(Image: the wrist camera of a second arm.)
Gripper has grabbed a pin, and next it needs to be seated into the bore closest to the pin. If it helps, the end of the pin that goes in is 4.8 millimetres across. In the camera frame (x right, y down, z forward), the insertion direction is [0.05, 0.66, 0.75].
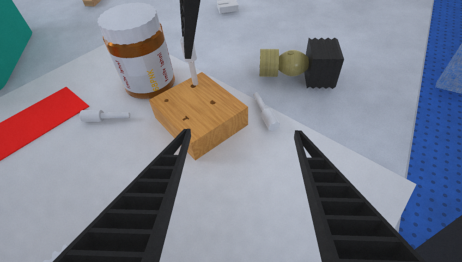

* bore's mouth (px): (193, 85)
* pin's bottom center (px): (195, 83)
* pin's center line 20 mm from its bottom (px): (191, 64)
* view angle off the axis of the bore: 51°
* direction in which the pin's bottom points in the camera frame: [0.07, 0.66, 0.75]
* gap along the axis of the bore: 1 mm
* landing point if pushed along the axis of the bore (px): (195, 85)
